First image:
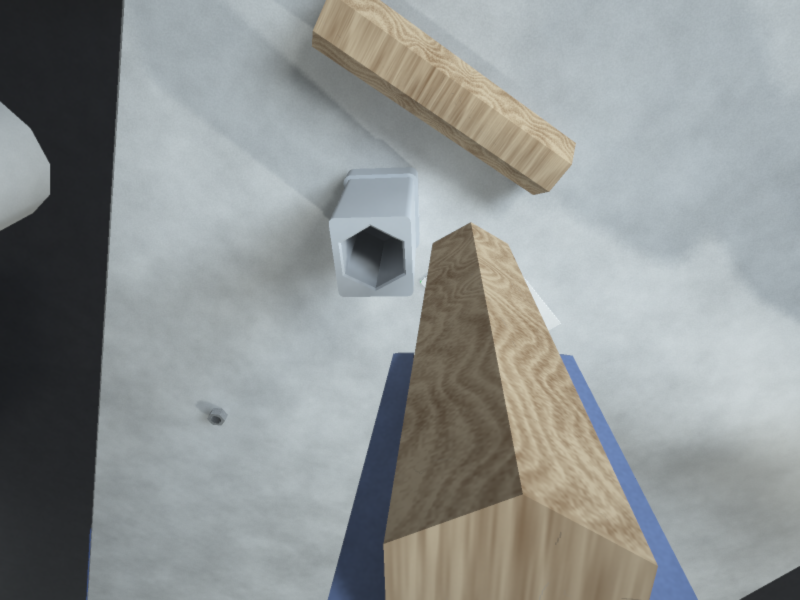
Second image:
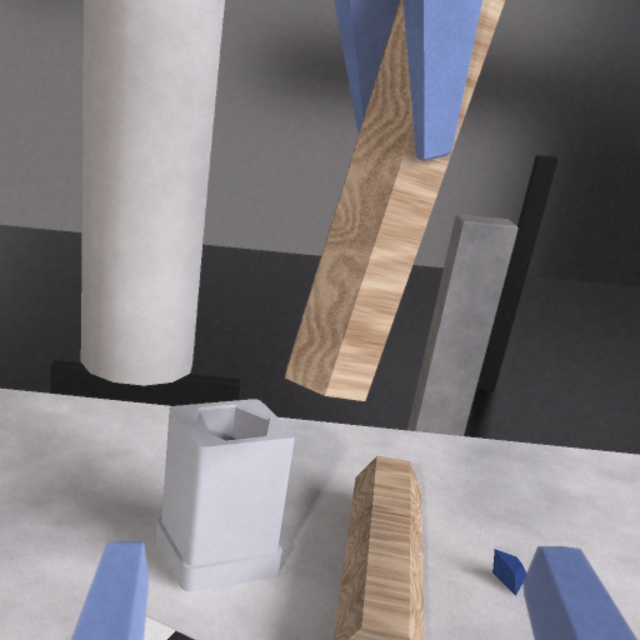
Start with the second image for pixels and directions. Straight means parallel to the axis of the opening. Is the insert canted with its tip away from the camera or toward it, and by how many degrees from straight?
Tip toward the camera, 8°
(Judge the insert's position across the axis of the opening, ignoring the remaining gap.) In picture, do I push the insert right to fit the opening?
No
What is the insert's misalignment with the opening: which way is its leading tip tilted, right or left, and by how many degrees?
Left, 9 degrees
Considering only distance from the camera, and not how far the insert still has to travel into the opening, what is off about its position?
It is too close to the camera
